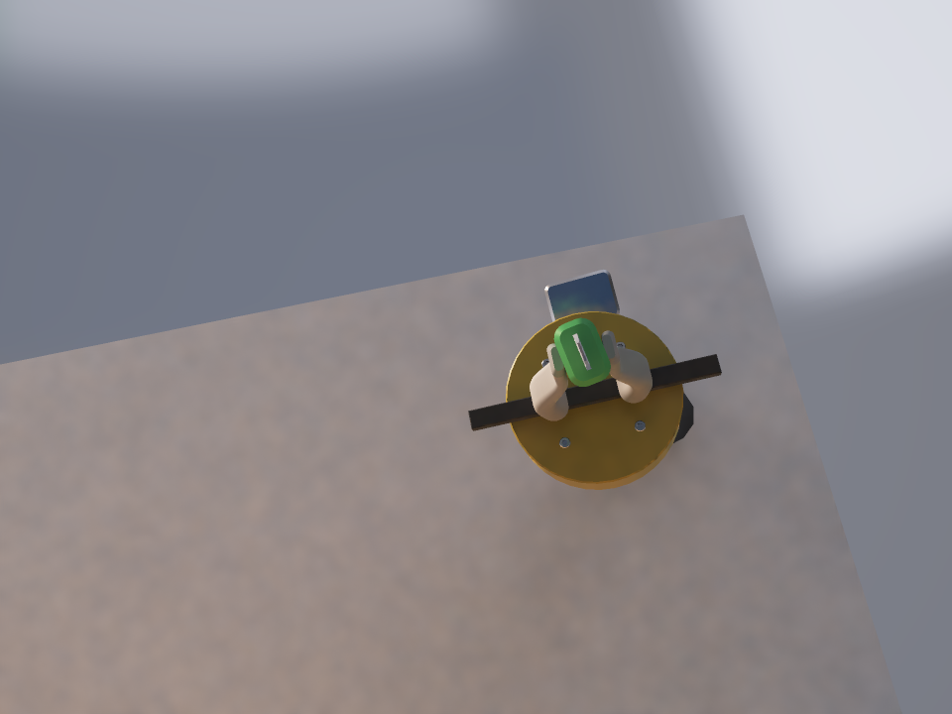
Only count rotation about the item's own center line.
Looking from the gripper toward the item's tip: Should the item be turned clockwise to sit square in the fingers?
no
